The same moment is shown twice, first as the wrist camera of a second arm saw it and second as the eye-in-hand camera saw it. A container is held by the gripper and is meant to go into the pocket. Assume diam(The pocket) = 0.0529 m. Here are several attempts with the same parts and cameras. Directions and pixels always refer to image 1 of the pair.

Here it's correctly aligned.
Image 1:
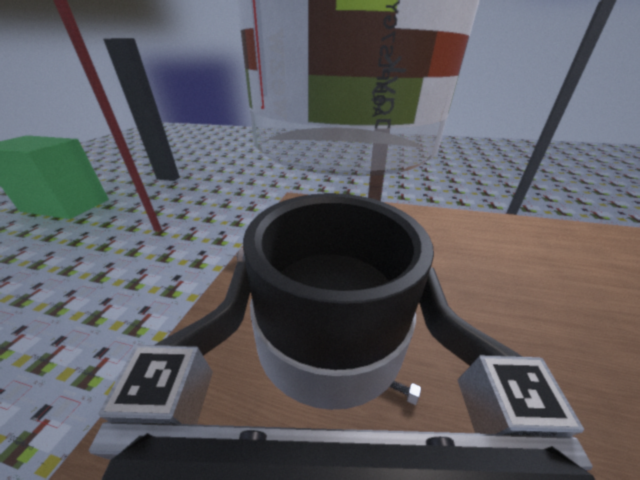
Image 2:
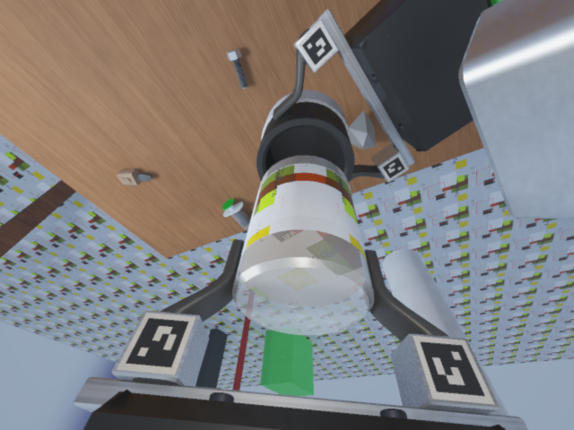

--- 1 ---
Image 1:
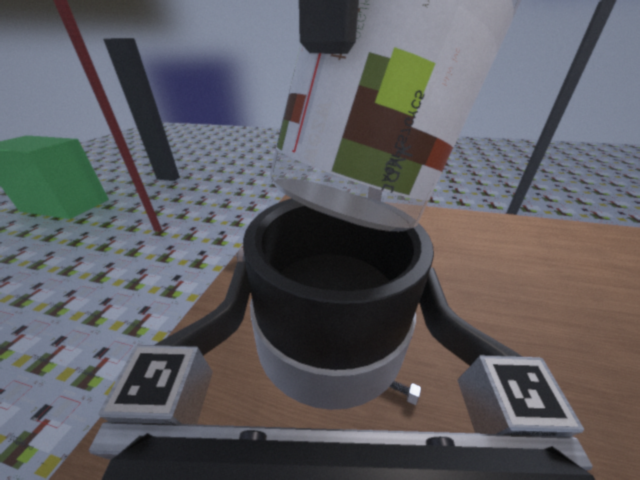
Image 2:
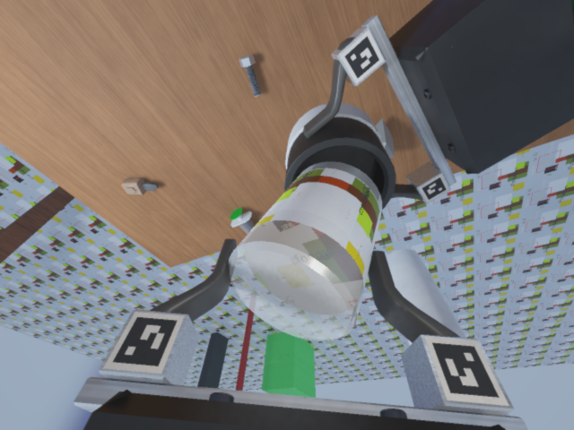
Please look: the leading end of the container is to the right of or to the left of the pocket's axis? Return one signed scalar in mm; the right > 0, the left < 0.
1

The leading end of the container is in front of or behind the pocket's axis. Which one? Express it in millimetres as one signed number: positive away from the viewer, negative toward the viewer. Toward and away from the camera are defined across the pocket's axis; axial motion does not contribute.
3

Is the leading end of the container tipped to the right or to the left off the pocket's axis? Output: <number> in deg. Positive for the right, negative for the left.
-14
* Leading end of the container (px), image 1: (342, 201)
